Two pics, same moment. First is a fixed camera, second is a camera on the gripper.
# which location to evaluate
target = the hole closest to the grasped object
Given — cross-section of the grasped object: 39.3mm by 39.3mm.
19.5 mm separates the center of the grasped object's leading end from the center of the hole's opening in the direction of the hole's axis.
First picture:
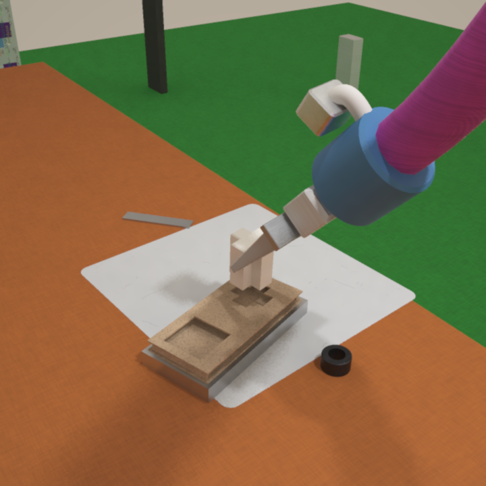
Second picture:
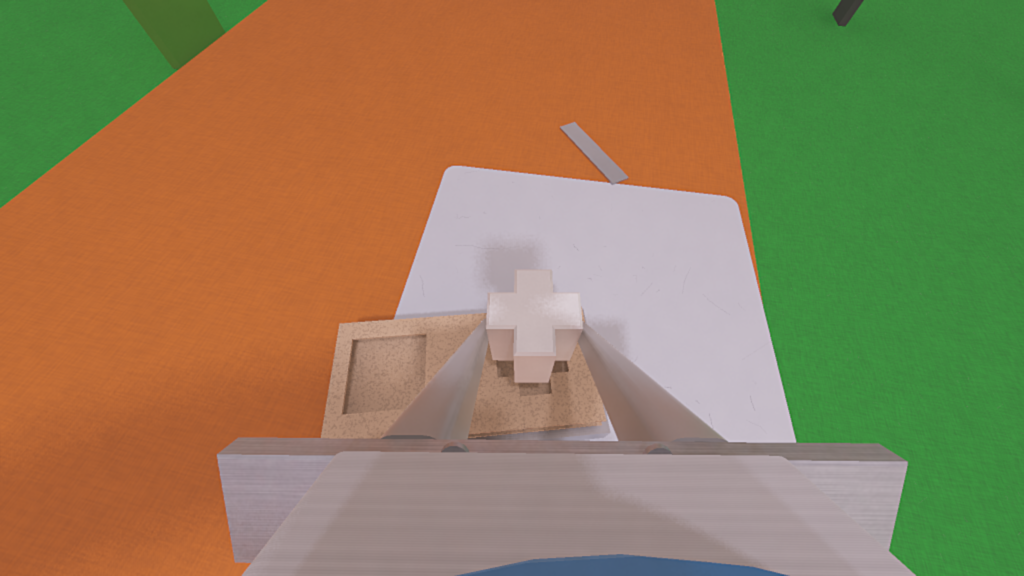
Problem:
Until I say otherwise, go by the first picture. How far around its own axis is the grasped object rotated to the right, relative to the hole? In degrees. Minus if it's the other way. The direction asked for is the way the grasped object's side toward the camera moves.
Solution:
-6
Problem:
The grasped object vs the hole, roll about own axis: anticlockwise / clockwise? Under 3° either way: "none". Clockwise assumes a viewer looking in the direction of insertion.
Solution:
clockwise
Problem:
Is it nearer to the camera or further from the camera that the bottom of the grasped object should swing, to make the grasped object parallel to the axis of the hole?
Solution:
nearer
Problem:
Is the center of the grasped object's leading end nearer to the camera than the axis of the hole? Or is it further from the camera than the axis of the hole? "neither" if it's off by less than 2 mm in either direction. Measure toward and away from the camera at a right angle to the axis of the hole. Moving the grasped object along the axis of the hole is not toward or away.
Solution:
neither
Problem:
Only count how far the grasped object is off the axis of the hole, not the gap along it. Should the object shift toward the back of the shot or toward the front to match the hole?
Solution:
Toward the back
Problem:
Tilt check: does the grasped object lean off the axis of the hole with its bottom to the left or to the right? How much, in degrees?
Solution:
left, 1°
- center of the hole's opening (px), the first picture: (251, 294)
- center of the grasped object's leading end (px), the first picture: (250, 278)
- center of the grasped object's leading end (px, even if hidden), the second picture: (530, 345)
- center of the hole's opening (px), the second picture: (531, 359)
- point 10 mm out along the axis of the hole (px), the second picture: (532, 353)
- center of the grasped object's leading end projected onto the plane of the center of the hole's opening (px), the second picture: (528, 358)
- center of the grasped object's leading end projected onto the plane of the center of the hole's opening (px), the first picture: (250, 294)
